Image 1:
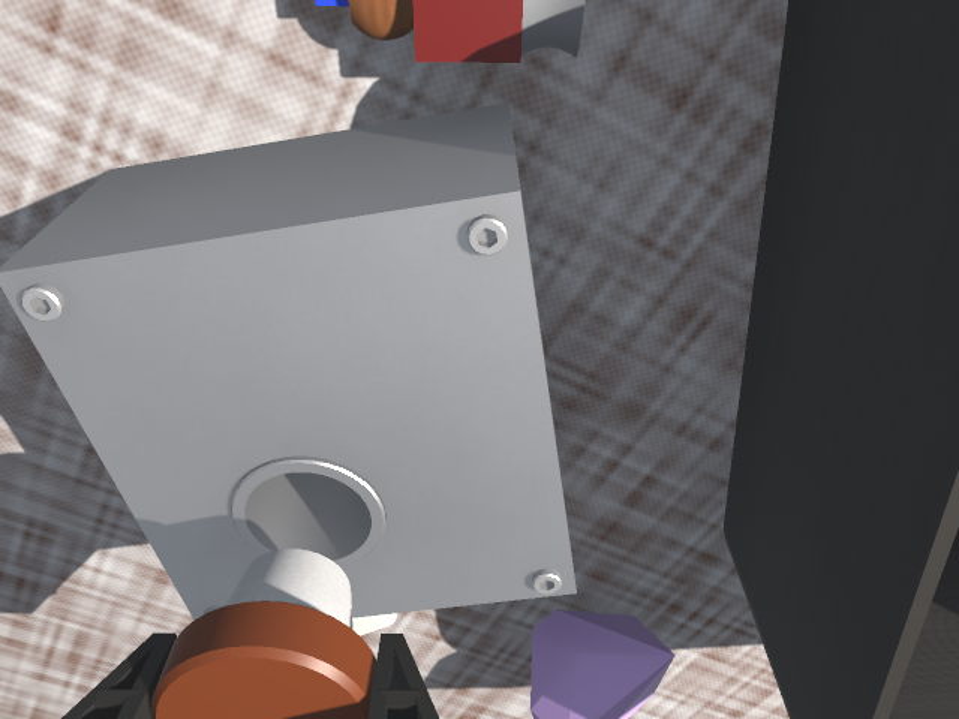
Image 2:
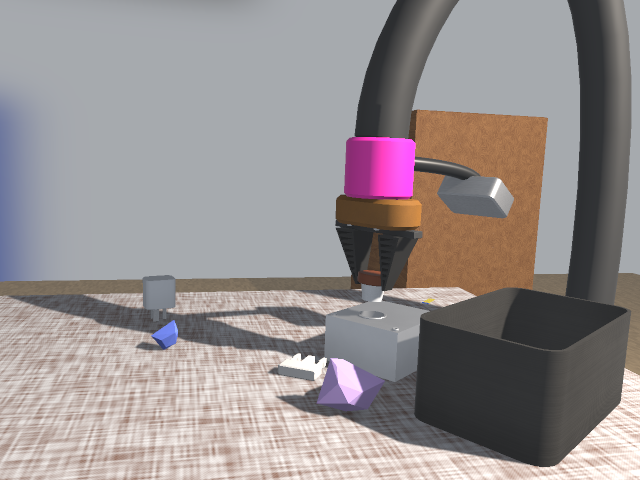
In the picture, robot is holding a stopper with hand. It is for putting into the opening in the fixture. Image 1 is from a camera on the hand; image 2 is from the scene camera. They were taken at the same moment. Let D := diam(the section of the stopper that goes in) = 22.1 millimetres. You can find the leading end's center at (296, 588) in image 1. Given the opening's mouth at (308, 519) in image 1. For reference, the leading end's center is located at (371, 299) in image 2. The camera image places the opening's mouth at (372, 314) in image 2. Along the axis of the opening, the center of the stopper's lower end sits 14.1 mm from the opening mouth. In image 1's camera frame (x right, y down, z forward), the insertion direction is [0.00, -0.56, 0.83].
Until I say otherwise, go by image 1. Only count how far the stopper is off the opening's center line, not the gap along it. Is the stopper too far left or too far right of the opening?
right
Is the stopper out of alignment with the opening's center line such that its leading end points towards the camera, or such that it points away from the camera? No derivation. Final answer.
Away
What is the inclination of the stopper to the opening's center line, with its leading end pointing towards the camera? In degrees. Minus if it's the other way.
-4.2
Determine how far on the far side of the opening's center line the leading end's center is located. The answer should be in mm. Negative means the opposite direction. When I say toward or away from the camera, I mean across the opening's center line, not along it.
1.8
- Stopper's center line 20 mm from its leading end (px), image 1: (271, 692)
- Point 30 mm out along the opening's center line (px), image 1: (271, 665)
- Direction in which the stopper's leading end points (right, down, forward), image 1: [-0.02, -0.50, 0.87]
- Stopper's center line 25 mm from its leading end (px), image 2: (374, 273)
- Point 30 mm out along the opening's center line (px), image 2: (373, 282)
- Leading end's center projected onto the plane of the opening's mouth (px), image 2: (371, 314)
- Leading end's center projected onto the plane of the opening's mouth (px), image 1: (311, 527)
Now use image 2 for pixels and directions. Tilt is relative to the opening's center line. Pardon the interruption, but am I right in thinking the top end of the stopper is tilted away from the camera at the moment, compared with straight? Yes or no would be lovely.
Yes
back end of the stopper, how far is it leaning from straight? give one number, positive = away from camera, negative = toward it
+2.2°
